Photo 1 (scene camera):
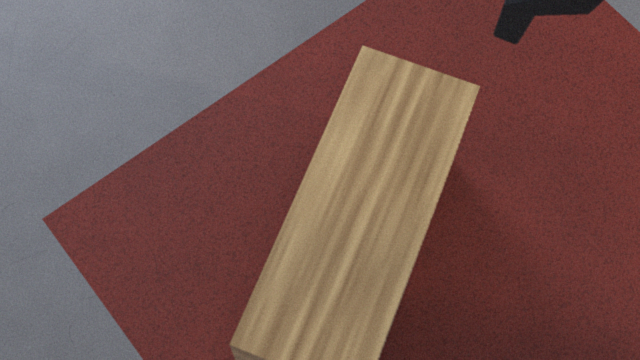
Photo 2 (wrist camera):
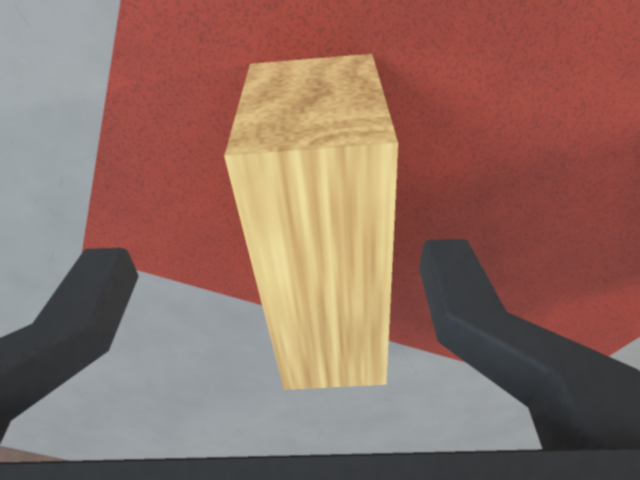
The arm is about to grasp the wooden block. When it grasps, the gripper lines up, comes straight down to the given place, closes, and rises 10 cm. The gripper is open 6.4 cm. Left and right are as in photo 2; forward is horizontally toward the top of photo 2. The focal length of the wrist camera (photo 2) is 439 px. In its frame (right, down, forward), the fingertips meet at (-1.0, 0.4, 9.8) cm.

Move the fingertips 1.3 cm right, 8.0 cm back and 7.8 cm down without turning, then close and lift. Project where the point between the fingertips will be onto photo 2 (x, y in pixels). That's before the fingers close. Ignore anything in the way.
(324, 264)

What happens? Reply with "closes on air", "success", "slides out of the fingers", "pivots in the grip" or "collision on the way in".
success
